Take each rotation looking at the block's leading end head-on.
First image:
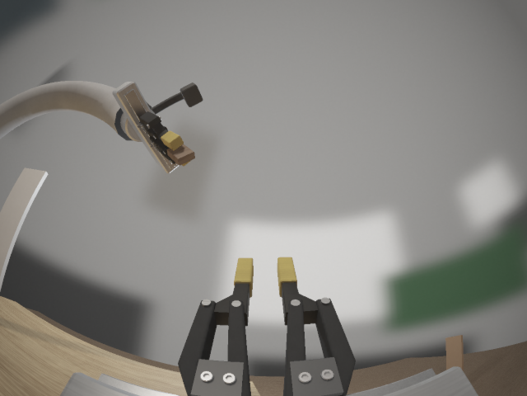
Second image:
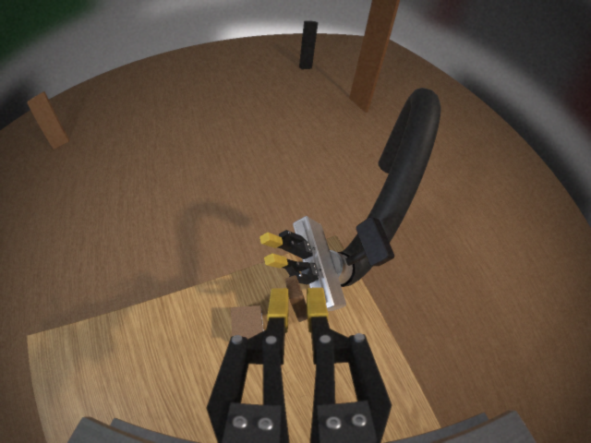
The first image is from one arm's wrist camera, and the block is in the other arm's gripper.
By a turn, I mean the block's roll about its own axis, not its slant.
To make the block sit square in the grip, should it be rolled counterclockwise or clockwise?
Counterclockwise
